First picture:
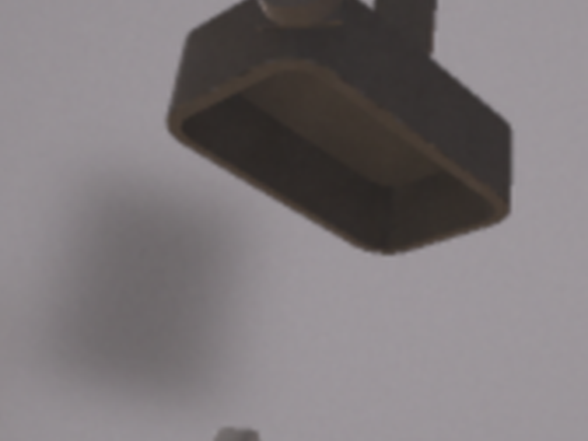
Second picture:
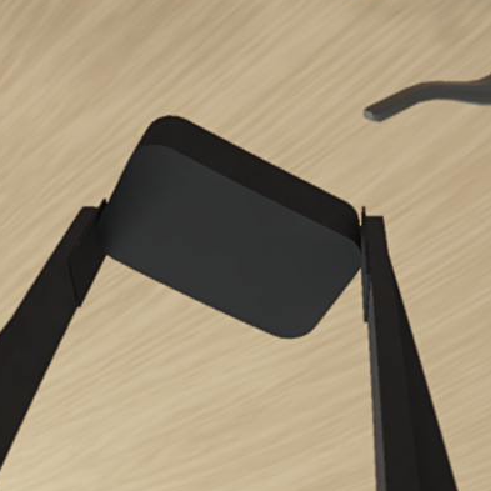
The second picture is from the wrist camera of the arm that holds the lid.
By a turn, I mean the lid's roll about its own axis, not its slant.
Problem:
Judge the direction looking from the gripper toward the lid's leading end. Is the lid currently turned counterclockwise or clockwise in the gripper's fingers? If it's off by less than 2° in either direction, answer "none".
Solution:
Clockwise

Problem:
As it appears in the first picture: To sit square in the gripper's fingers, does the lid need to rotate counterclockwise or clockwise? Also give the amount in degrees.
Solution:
Clockwise, 29°

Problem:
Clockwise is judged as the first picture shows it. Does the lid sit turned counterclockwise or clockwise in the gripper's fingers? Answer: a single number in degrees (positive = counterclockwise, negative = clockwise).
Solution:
+29

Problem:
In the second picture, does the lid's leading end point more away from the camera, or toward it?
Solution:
Away

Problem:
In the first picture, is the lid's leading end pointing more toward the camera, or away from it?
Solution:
Toward

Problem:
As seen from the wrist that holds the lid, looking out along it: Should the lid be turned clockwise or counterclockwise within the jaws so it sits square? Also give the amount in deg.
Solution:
Counterclockwise, 29°
